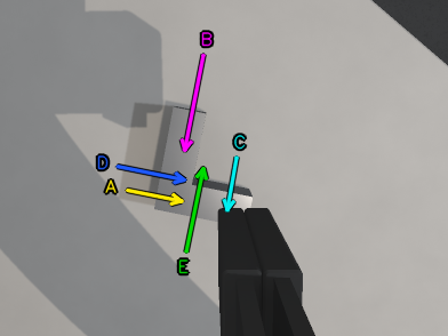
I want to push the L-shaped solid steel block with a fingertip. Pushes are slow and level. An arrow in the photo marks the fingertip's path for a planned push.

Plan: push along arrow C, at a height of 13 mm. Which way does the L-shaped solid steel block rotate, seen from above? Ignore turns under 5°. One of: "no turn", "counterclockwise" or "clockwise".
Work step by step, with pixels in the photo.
The push goes from [236, 157] to [227, 209].
In the photo, it goes mostly down.
The center of mass is at [195, 175].
The push's line passes right of the center of mass.
Pushing down, right of the center of mass, turns it clockwise.
Answer: clockwise
